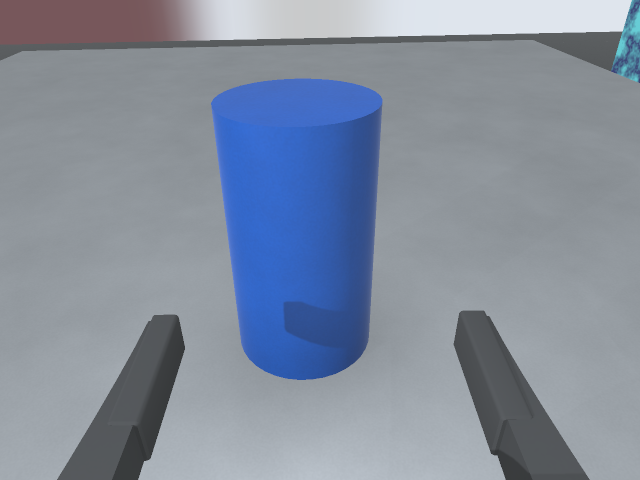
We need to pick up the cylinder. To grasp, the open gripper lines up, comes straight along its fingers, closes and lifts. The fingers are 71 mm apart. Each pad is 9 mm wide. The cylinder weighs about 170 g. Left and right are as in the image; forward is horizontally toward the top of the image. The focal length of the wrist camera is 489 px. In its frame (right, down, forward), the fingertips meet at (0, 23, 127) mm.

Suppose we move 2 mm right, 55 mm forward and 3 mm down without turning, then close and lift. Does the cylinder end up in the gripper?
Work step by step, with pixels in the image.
Open fingertips: (225, 232) and (423, 229)
Their height above the table: 43 mm
Way in: clear.
The fingers overlap it by 30 mm from their tips.
Width at the pads: 49 mm
Once gripped, the pads press on it head-on.
Weight: about 170 g
Center of mass: (301, 231)
The pads can hold that.
Answer: Yes.

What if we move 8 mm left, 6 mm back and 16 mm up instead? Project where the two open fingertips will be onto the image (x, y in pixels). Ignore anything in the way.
(129, 298) and (436, 294)

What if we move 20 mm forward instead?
(198, 285) and (439, 281)
